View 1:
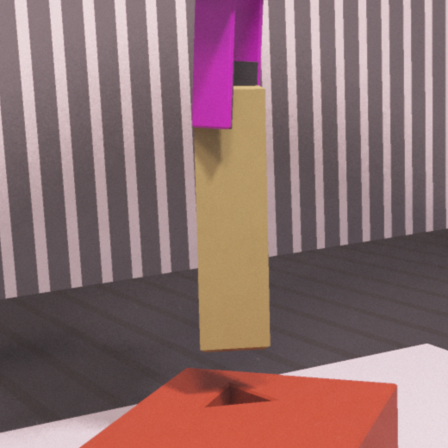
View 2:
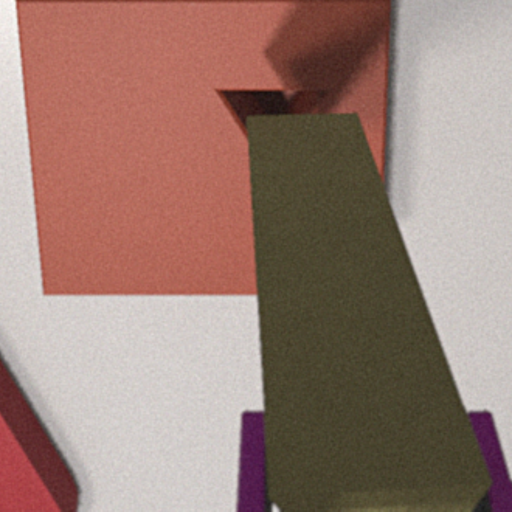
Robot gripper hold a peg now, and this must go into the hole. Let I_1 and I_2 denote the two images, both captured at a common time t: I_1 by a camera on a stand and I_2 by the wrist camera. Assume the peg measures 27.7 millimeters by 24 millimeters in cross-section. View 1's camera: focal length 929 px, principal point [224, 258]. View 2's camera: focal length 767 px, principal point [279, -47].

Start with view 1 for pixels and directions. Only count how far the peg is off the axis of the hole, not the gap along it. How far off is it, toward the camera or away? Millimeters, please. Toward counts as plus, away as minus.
-8.0 mm

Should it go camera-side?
Yes.

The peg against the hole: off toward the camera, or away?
away

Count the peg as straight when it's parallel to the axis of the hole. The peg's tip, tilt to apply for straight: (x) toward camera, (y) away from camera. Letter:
y

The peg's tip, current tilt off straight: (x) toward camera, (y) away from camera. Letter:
x
